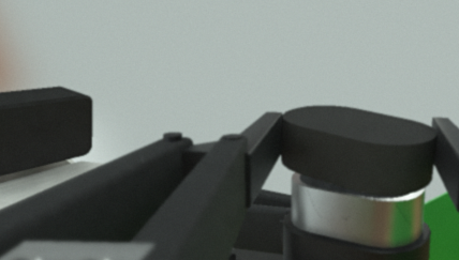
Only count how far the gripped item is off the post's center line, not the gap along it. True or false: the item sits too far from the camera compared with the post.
False
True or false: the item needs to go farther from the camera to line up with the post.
True
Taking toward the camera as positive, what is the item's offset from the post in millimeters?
2.4 mm
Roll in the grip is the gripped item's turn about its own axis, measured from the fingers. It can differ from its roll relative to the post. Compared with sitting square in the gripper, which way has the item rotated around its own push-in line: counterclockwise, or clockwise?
It has rotated clockwise, by 31 degrees.
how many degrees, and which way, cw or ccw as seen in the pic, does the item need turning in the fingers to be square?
31° ccw
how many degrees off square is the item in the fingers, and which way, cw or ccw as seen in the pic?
31° cw
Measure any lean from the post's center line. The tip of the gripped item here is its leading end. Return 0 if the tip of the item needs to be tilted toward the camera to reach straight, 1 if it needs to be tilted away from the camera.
0
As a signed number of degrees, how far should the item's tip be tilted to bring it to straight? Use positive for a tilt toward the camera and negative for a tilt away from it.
+2°
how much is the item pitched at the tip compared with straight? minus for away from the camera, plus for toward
-2°
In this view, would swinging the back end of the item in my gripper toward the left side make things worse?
No
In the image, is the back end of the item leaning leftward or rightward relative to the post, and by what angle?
Rightward, 2°
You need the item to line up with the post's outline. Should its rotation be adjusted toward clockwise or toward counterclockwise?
It should be adjusted toward counterclockwise.
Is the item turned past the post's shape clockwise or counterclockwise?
clockwise
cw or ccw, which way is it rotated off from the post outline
cw
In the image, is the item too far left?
Yes
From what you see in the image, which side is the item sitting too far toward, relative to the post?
The left
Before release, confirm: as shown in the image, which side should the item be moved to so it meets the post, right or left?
Right
